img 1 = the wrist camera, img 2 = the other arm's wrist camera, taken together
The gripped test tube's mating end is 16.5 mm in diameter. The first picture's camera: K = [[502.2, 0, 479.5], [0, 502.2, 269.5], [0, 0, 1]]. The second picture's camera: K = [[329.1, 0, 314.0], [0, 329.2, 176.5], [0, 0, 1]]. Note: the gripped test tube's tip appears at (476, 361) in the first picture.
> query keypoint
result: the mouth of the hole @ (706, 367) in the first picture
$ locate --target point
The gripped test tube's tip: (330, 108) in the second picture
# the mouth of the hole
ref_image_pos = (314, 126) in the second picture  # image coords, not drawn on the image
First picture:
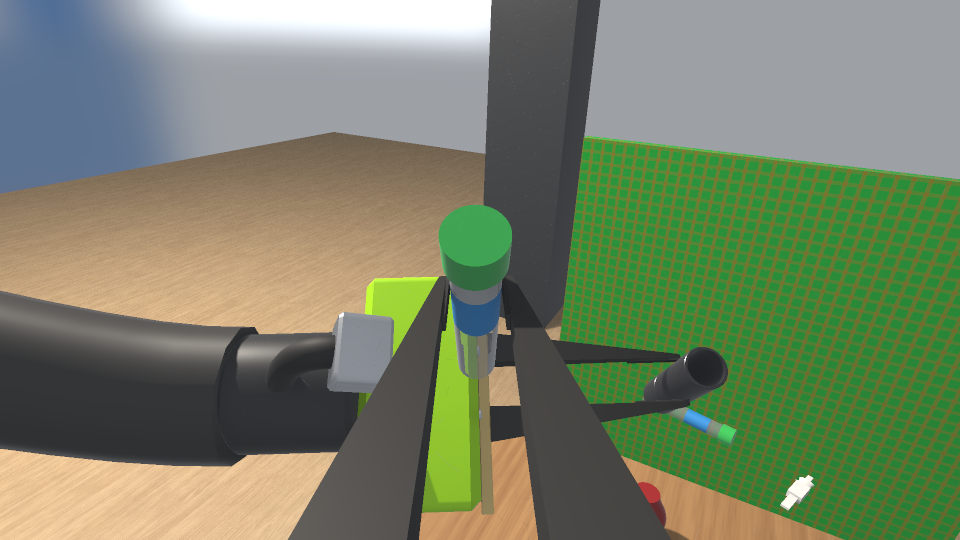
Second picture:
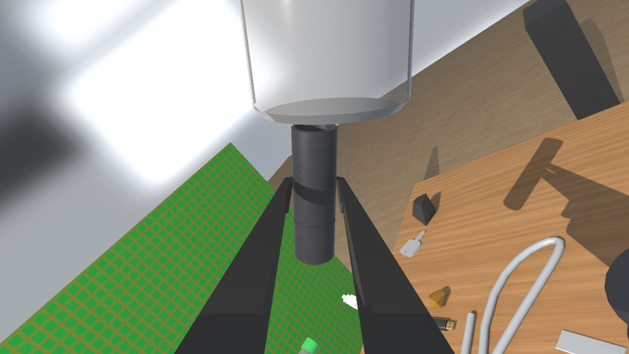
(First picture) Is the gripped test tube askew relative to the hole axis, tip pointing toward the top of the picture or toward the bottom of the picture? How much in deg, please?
4 deg down
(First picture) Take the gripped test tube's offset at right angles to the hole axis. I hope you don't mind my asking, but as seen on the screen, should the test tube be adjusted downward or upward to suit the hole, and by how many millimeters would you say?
Upward, 5.3 mm
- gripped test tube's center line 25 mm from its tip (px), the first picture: (476, 341)
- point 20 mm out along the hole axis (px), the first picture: (723, 356)
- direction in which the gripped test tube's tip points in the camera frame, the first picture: [0.00, 0.49, 0.87]
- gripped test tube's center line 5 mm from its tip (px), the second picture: (328, 59)
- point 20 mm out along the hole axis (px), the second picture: (314, 82)
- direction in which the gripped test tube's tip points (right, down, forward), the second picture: [0.06, 0.92, 0.38]
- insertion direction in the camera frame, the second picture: [0.00, 0.93, 0.38]
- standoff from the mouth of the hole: 29.7 mm
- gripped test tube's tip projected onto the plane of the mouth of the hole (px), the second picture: (326, 318)
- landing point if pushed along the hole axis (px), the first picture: (476, 377)
